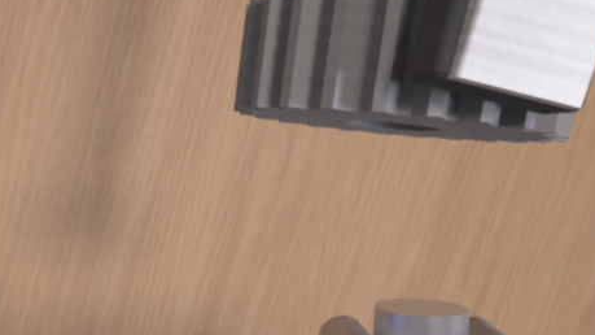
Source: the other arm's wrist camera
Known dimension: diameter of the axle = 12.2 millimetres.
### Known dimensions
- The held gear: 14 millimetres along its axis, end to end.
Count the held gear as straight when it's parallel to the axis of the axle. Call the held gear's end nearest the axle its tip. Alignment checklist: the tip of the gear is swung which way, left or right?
left
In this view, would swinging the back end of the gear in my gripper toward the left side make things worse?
No
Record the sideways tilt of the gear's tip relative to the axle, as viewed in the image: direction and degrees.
Left, 6°
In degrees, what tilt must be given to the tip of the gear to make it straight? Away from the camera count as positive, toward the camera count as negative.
+3°
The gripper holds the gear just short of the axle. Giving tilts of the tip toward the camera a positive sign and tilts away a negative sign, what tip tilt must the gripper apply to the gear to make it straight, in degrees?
-3°
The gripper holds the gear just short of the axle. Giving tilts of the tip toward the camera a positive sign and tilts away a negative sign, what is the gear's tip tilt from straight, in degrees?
+3°
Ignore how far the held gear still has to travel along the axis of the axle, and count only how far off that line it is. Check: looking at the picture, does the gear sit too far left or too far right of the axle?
Too far left
